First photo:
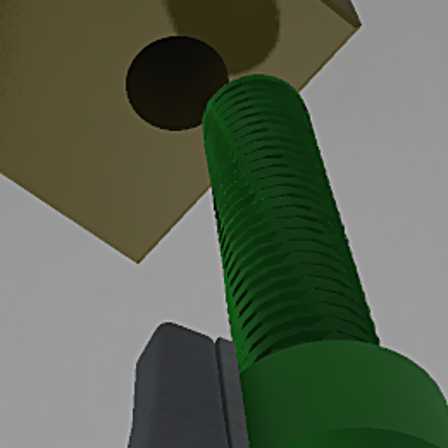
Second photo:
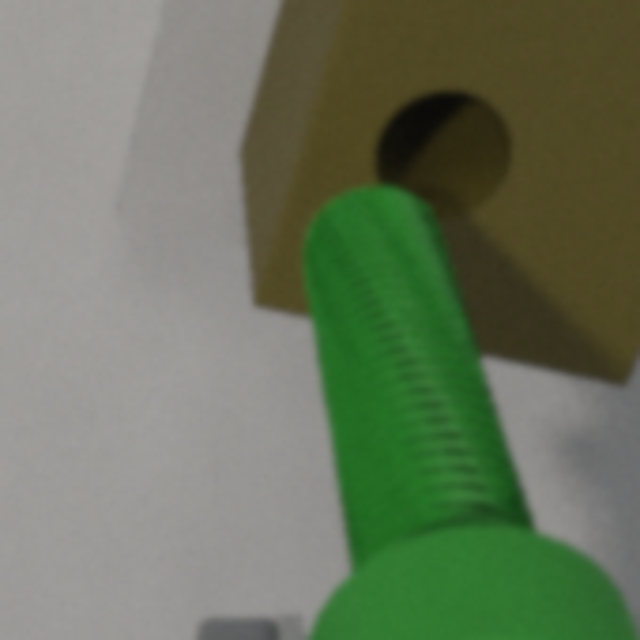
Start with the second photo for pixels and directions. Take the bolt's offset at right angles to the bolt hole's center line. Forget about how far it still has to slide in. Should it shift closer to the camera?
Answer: Yes
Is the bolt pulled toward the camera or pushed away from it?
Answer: pushed
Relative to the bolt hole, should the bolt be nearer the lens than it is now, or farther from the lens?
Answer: Nearer
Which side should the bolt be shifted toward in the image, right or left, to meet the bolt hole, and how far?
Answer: Right, 8.1 mm
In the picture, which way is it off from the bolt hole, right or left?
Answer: left
